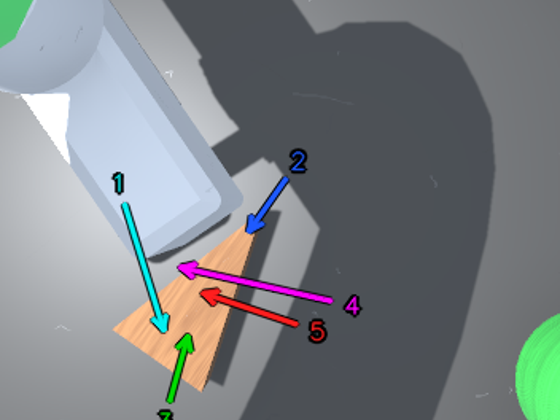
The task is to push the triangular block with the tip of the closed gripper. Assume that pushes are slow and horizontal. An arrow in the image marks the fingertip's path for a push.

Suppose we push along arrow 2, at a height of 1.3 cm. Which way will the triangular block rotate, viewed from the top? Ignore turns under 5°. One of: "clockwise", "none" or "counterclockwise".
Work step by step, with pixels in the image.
The push goes from (285, 179) to (249, 230).
In the image, it goes mostly down.
The center of mass is at (196, 306).
The push's line passes through the center of mass.
Pushing down, through the center of mass, slides it with almost no turn.
Answer: none
